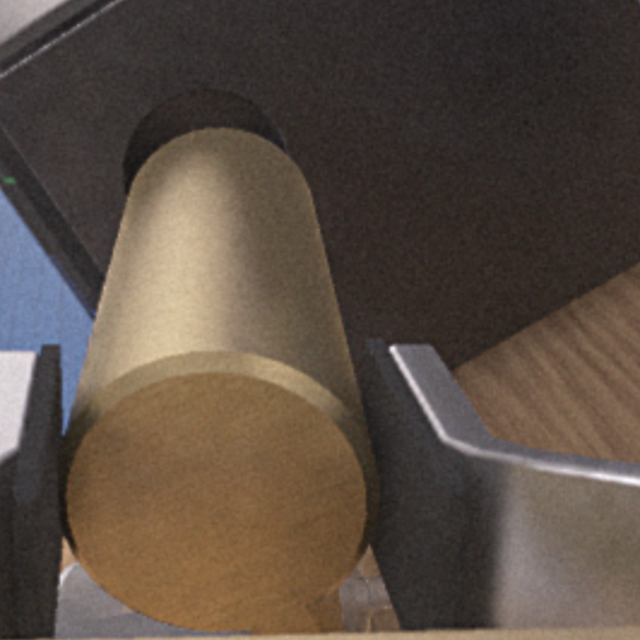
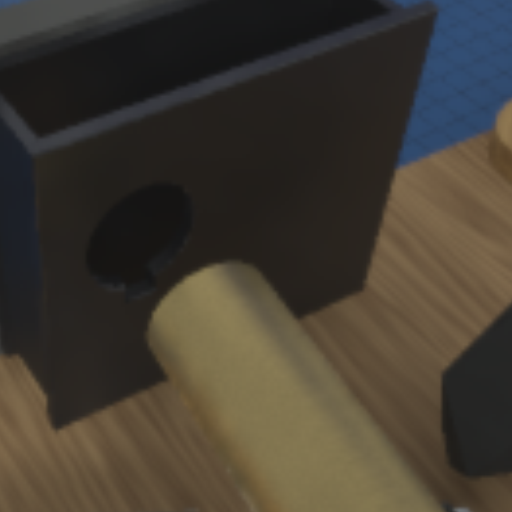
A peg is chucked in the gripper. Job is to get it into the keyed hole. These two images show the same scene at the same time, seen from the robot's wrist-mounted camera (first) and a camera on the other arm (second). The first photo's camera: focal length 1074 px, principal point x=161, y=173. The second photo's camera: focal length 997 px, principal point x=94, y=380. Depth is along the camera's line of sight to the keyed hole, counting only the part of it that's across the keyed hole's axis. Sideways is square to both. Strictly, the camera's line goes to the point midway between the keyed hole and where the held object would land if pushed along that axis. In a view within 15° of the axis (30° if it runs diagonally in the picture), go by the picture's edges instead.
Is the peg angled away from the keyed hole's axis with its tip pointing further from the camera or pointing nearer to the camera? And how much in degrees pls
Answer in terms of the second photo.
3 degrees further

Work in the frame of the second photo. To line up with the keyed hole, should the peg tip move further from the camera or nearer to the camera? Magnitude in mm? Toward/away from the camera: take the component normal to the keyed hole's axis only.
0.1 mm nearer

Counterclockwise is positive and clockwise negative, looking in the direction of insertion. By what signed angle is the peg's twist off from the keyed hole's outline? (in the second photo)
-4°
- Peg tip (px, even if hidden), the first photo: x=219, y=215
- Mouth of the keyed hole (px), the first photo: x=206, y=172
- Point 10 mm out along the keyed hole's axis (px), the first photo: x=211, y=188
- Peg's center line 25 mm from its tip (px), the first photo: x=218, y=286
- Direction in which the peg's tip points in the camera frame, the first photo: [0.06, -0.30, 0.95]
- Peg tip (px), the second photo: x=204, y=310
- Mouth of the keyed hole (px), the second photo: x=142, y=238
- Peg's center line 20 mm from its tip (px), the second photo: x=253, y=381
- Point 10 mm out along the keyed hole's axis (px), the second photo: x=166, y=266
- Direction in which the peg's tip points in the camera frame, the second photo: [-0.40, -0.70, 0.59]
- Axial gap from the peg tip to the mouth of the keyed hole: 24.1 mm
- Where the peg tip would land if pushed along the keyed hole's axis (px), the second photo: x=142, y=238
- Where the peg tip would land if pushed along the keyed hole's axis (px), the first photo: x=207, y=172
